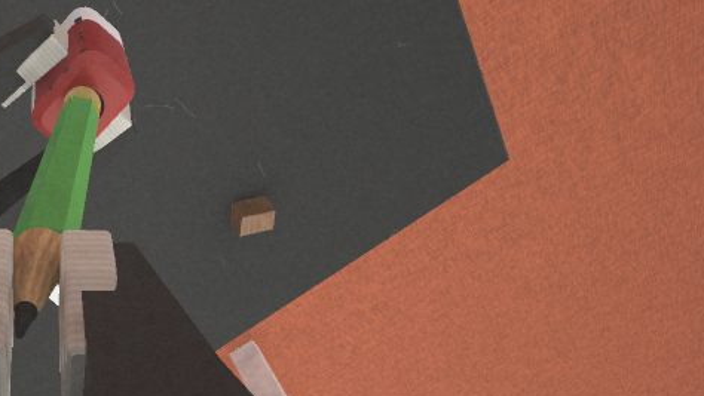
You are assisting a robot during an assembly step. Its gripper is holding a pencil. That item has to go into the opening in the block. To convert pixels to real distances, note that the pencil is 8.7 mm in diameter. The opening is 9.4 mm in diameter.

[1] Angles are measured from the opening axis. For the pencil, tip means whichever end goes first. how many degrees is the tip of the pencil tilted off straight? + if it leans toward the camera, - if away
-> -11°

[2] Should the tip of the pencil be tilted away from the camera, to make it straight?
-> No

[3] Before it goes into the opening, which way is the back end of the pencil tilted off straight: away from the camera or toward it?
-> The back end is tilted 11° toward the camera.

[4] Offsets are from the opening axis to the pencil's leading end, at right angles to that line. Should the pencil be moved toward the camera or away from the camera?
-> away from the camera

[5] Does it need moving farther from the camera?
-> Yes.

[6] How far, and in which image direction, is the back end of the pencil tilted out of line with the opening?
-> 5° to the left
